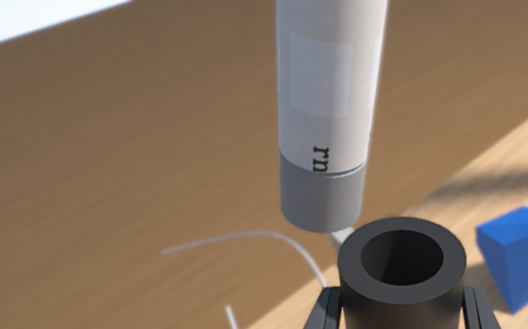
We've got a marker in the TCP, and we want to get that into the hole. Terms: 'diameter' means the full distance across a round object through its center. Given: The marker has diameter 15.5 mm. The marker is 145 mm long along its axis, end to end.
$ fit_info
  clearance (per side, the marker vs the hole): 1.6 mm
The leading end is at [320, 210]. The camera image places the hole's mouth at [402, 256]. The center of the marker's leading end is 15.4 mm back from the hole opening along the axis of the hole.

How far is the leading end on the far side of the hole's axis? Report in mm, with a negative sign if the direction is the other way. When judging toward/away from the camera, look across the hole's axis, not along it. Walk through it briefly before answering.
Leading end at [320, 210], hole at [402, 256]
Gap along the axis ≈ 15.4 mm
Pushed straight in, it lands at [328, 267]
Its miss has a component of 6.1 px closer to the camera
Scale that way ≈ 3.07 px/mm
Offset = 6.1 / 3.07 = 2.0 mm
=> -2.0
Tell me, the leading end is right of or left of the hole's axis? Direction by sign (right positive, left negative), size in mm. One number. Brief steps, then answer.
Leading end at [320, 210], hole at [402, 256]
Gap along the axis ≈ 15.4 mm
Pushed straight in, it lands at [328, 267]
Its miss has a component of 73.9 px left
Scale that way ≈ 4.53 px/mm
Offset = 73.9 / 4.53 = 16.3 mm
=> -16.3
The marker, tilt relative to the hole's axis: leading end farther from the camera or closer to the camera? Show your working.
If it were straight, the marker would be seen about 53° from end-on
It's seen about 51° from end-on
Its rear end leans 53 - 51 = 2° closer to the camera, so its leading end points farther from the camera
=> farther
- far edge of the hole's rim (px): [398, 229]
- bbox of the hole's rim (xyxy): [360, 229, 443, 285]
